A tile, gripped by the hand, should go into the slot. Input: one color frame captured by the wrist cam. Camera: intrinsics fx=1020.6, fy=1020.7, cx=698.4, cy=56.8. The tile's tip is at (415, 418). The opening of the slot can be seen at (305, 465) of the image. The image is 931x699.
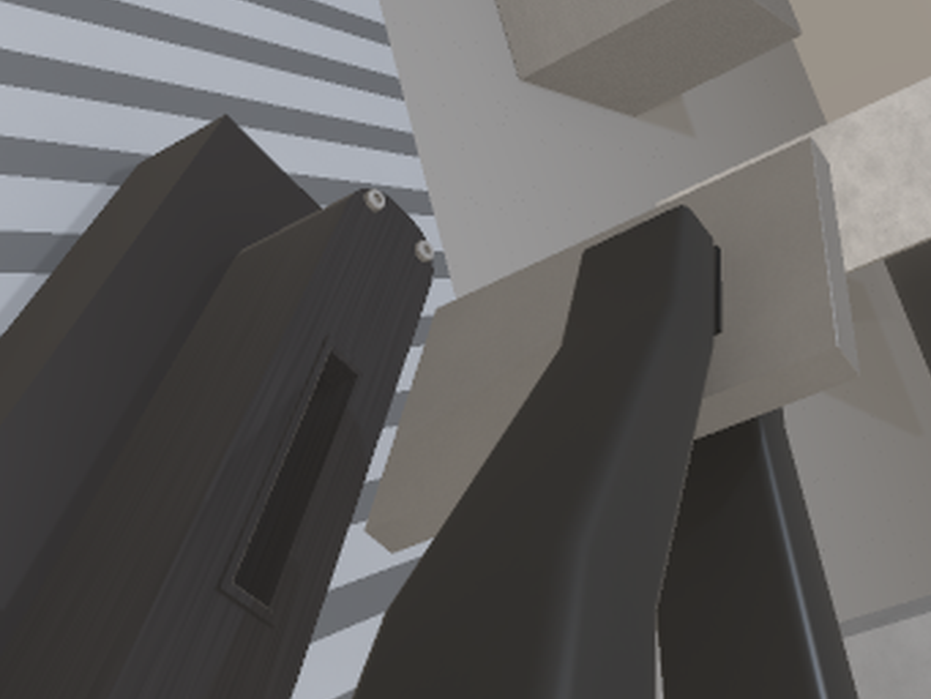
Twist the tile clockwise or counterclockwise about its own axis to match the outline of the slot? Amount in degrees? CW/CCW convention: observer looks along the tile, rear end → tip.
0°
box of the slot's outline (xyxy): [235, 349, 360, 606]
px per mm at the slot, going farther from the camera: 4.4
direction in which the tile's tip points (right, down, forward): [-0.86, 0.43, 0.28]
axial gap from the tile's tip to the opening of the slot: 24.4 mm
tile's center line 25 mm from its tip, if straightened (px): (538, 367)
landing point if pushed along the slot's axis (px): (305, 465)
